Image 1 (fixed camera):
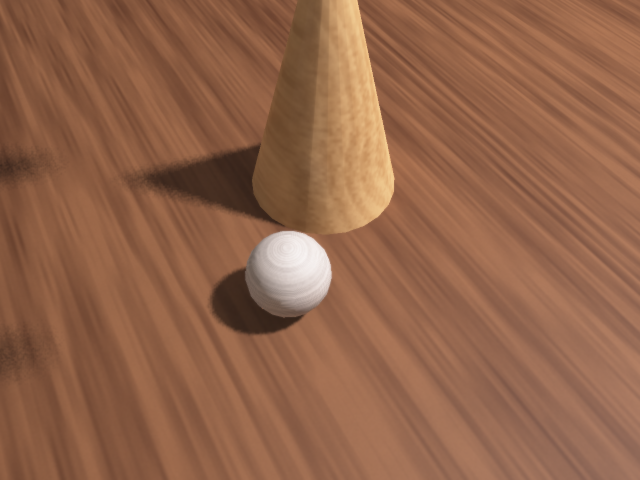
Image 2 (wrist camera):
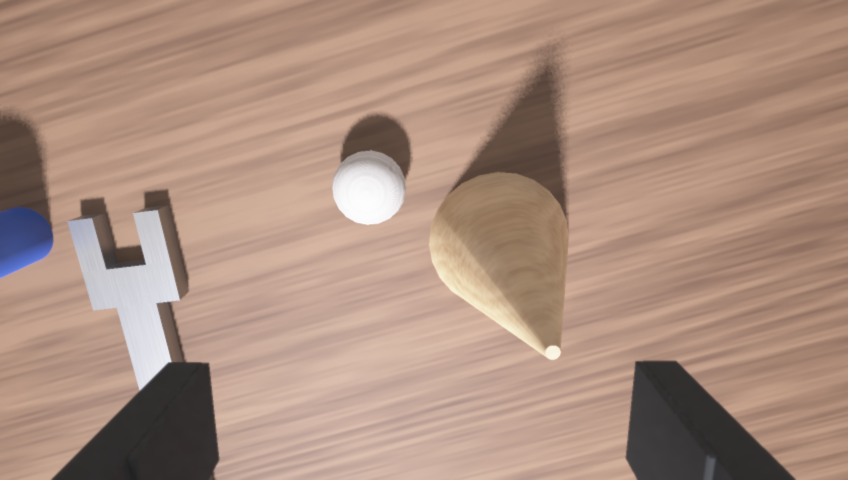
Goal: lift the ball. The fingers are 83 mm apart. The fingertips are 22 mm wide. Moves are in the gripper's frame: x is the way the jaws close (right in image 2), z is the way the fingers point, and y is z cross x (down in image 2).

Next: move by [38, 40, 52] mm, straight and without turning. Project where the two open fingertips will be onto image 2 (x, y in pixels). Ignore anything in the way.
[411, 437] and [684, 436]

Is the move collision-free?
Yes.

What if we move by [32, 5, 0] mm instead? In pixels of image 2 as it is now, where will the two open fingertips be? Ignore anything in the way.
[375, 431] and [784, 430]

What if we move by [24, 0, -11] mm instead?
[328, 444] and [783, 442]

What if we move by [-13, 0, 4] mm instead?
[158, 402] and [560, 401]
